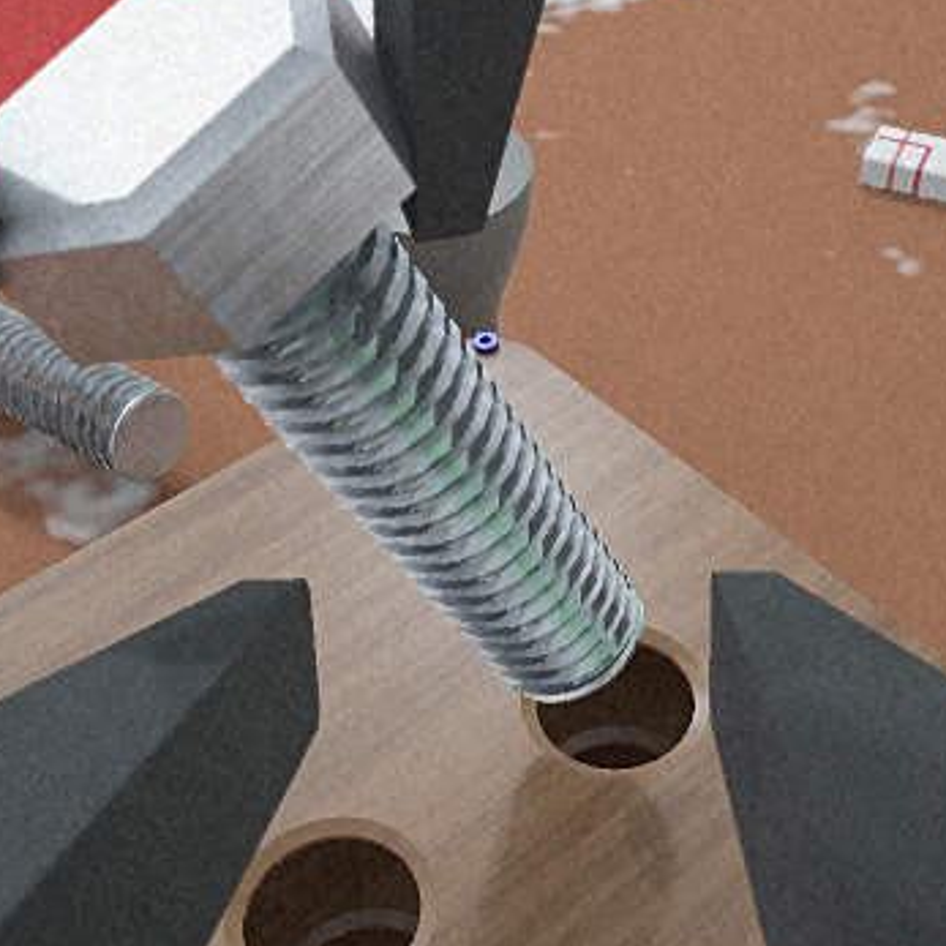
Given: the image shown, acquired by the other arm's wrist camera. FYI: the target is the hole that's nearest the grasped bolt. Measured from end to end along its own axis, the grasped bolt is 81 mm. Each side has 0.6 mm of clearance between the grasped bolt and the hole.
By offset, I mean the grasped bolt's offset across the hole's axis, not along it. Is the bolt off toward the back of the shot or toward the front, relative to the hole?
Toward the front
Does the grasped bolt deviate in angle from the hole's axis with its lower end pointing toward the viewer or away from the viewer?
away
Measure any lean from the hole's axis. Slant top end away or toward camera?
away
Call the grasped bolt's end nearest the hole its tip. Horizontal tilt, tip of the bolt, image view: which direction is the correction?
Left
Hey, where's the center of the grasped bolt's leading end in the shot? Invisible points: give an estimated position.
[571, 636]
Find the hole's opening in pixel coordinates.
[615, 697]
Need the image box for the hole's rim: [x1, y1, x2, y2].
[535, 634, 694, 765]
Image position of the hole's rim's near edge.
[618, 765]
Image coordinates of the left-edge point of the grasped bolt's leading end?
[505, 654]
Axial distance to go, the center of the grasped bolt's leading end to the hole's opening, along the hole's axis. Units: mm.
15 mm
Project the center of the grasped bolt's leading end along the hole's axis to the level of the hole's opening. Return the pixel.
[575, 706]
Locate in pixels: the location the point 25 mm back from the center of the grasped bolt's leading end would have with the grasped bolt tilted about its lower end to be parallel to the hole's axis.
[562, 494]
